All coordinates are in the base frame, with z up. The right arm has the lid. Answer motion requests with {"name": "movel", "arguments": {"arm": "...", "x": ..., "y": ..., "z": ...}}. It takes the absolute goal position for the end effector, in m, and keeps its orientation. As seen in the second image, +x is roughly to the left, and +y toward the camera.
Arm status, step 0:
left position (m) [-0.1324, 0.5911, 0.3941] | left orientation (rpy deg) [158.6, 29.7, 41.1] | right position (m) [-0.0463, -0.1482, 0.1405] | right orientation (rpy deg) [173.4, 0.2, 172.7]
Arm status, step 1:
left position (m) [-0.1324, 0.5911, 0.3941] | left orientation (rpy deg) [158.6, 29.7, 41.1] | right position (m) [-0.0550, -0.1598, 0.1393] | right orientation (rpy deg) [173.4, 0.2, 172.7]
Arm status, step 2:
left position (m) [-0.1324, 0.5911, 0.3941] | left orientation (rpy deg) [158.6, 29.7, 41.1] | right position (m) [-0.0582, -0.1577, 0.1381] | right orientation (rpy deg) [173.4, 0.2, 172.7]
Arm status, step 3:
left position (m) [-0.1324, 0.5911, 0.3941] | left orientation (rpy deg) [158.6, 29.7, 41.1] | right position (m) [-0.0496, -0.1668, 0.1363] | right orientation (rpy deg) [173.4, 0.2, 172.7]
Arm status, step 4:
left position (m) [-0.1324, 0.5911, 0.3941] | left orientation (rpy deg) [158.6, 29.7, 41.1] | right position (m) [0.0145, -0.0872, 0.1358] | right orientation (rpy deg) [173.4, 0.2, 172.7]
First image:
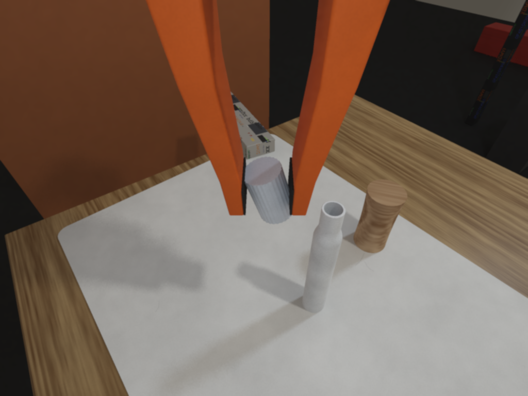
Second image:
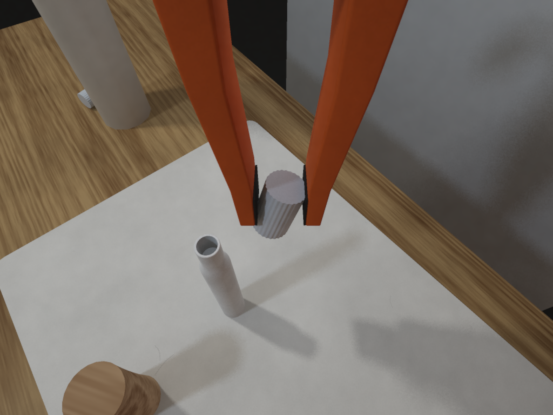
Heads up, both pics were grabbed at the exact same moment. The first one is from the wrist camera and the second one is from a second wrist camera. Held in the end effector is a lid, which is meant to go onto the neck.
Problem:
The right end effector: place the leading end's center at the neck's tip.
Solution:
{"name": "movel", "arguments": {"arm": "right", "x": 0.0496, "y": -0.0826, "z": 0.1270}}
